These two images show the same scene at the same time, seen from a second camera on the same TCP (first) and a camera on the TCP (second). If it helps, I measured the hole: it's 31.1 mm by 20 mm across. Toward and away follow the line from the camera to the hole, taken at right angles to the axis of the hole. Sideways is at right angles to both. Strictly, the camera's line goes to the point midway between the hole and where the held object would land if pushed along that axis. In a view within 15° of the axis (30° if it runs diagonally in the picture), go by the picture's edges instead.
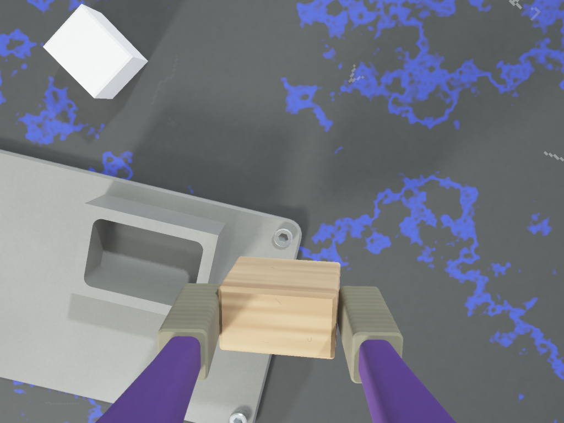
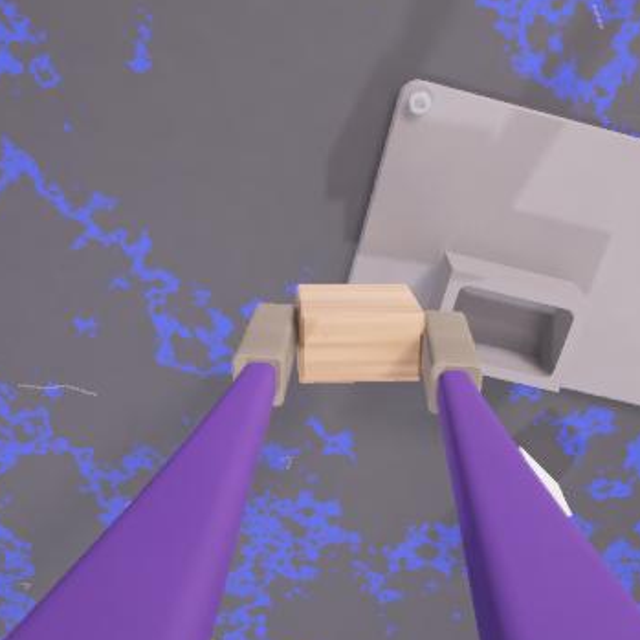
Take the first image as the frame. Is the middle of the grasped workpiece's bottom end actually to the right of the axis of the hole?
yes
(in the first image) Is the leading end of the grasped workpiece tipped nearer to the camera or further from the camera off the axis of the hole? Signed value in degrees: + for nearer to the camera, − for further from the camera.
5.9
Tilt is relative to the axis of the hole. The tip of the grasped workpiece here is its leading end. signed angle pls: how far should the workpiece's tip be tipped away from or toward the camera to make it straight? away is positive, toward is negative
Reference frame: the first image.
+5.9°
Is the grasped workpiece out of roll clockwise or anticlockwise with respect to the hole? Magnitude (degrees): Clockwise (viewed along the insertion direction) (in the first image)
anticlockwise, 12.4°
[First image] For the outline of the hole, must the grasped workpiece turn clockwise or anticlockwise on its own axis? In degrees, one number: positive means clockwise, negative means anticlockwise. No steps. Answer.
12.4
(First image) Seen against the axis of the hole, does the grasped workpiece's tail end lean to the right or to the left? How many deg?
left, 4.1°
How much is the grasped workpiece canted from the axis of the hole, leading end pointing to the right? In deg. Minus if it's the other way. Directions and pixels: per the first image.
4.1
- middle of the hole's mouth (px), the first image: x=142, y=264
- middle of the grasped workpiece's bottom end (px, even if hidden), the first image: x=288, y=286
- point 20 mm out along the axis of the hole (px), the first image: x=118, y=288
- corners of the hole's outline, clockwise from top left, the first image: x=94, y=217, x=204, y=243, x=190, y=310, x=82, y=284
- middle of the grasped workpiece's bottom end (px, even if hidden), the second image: x=351, y=314
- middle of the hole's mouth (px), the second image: x=507, y=332
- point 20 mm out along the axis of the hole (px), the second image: x=525, y=368
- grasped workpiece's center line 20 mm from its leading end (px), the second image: x=361, y=344
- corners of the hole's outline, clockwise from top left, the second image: x=461, y=283, x=576, y=311, x=550, y=379, x=438, y=353
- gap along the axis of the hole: 2.0 mm
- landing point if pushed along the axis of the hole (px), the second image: x=351, y=311
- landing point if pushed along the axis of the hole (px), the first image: x=288, y=284
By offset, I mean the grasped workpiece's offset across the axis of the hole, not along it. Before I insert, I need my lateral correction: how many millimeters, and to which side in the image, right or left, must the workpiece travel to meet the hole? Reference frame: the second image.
37.2 mm, right
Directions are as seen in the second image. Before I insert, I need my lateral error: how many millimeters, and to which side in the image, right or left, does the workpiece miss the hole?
37.2 mm, left
